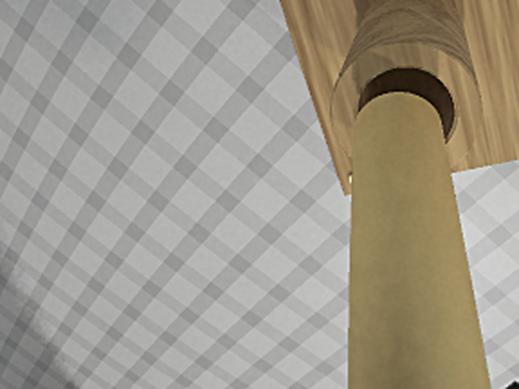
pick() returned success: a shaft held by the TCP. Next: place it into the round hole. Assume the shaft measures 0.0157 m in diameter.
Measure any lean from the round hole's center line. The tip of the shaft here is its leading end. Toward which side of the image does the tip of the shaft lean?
Left

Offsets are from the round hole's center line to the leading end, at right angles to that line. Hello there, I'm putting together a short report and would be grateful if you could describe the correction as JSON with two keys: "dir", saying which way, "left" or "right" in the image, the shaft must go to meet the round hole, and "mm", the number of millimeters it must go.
{"dir": "right", "mm": 1.3}

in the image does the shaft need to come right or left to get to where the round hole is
right

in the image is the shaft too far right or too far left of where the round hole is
too far left

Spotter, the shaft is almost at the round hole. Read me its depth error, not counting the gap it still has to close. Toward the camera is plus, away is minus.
+0.6 mm

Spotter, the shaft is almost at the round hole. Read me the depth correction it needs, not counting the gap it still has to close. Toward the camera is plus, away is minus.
-0.6 mm

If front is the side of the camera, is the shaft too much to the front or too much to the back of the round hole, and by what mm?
Too much to the front, 0.6 mm.

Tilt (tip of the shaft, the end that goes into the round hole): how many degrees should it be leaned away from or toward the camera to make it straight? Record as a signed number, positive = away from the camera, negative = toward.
7°

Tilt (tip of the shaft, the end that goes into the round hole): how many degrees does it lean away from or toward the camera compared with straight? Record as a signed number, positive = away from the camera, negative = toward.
-7°

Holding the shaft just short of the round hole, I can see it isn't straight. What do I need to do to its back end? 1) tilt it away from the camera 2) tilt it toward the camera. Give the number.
2
